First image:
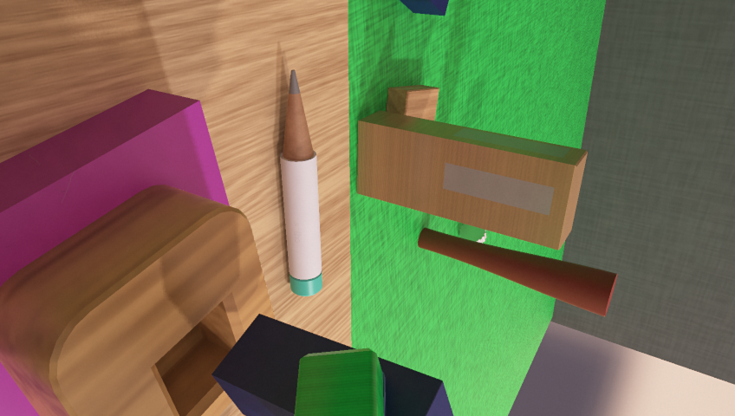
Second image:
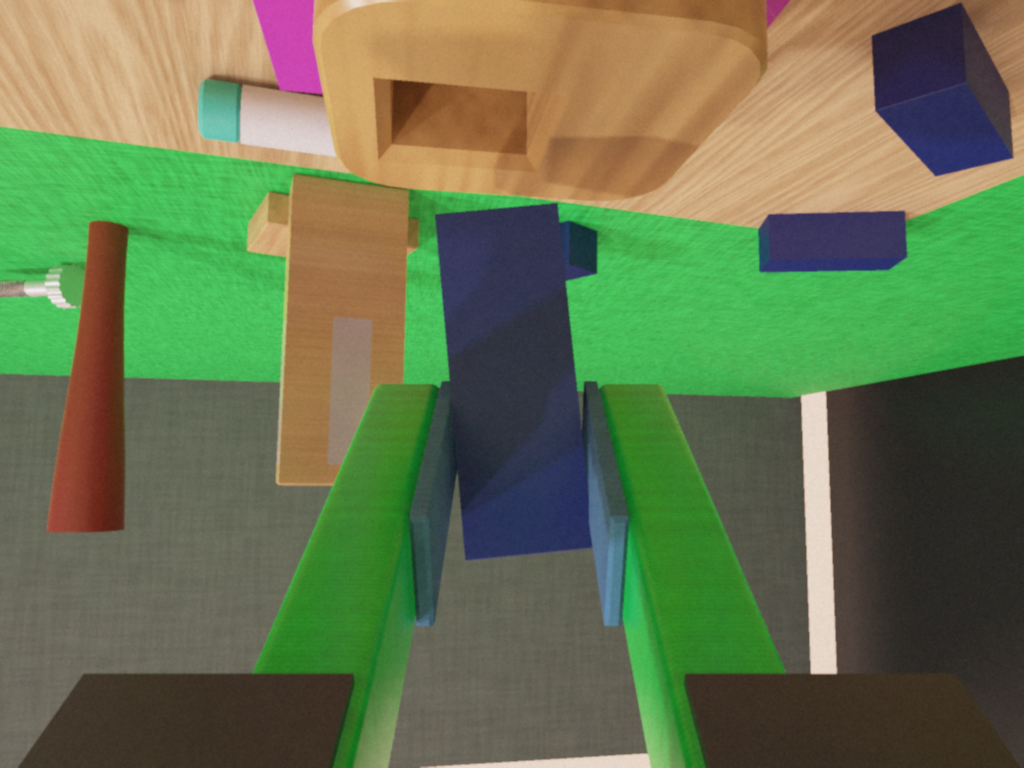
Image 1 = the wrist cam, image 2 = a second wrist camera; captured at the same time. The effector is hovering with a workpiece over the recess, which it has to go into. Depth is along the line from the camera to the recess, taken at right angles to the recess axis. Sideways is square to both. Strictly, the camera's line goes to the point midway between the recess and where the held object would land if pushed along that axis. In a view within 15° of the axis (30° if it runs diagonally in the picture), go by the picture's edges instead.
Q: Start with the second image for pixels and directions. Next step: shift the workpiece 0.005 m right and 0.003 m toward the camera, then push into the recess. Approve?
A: No. That move goes the wrong way. Swing the workpiece's tail end 6° left, pivoting on its tip. Roll it 9° clockwise, as seen from its tail end. Shift the workpiece 0.005 m left and 0.003 m toward the camera. Then push it straight in.
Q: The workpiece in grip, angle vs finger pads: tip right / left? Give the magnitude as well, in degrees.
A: 6° left
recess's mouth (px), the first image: [207, 362]
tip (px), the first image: [250, 363]
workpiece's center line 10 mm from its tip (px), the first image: [284, 378]
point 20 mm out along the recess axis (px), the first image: [272, 397]
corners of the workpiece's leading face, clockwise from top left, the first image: [258, 313], [284, 354], [242, 413], [210, 374]
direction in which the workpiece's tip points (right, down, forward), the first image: [-0.83, -0.16, 0.54]
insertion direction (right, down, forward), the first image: [-0.85, -0.25, 0.47]
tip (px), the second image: [497, 227]
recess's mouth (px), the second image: [465, 131]
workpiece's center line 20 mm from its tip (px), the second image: [511, 365]
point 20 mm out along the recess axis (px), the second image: [463, 269]
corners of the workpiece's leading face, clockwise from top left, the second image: [434, 213], [557, 202], [552, 239], [446, 249]
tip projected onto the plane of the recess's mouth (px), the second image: [499, 140]
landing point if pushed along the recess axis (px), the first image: [208, 342]
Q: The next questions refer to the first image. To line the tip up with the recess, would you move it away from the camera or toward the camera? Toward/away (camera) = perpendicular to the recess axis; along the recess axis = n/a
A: away
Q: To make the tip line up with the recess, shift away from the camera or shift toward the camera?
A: away
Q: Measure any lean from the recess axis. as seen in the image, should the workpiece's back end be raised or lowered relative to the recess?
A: it should be lowered.
